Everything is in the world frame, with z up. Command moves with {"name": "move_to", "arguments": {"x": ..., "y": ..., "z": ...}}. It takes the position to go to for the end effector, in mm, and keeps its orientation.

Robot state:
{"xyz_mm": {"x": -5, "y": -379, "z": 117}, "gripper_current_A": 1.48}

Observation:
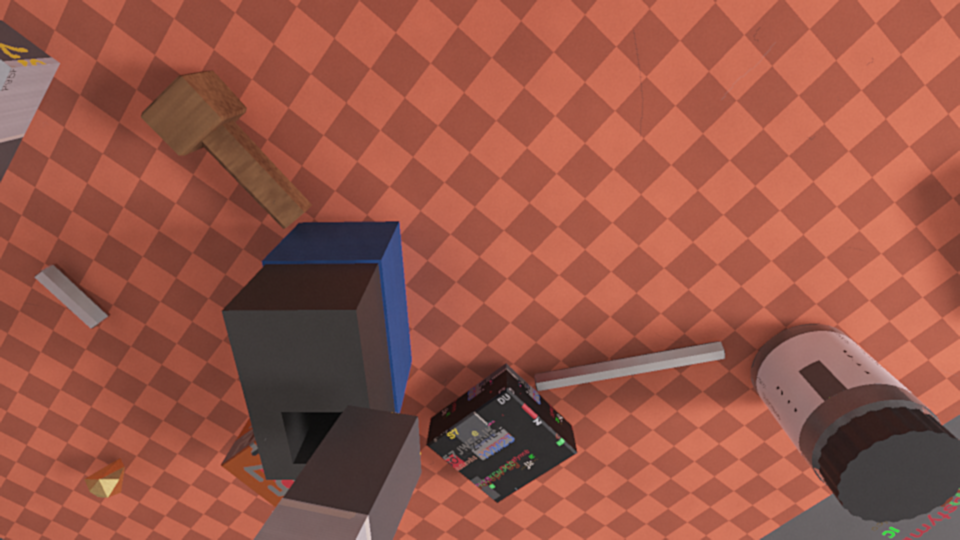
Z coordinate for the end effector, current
117

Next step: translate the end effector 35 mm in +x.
{"name": "move_to", "arguments": {"x": 30, "y": -379, "z": 117}}
